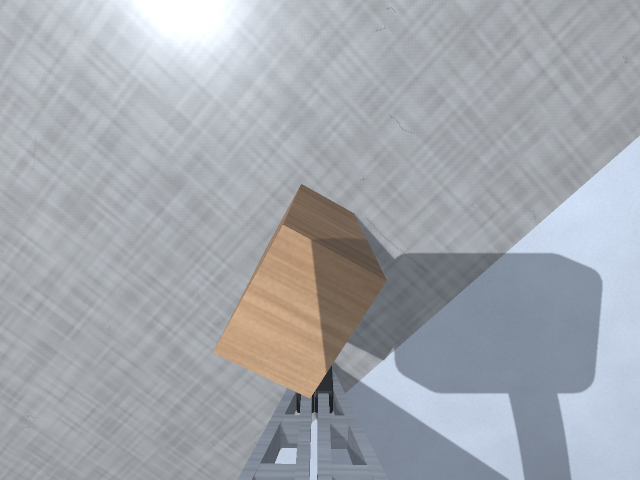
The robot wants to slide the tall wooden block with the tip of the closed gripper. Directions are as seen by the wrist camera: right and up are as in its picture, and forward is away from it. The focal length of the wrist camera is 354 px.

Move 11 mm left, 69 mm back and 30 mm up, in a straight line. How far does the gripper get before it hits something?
About 52 mm

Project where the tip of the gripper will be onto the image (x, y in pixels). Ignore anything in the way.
(250, 351)

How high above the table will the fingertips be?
63 mm

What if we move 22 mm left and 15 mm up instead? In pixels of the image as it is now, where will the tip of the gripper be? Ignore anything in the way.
(257, 333)
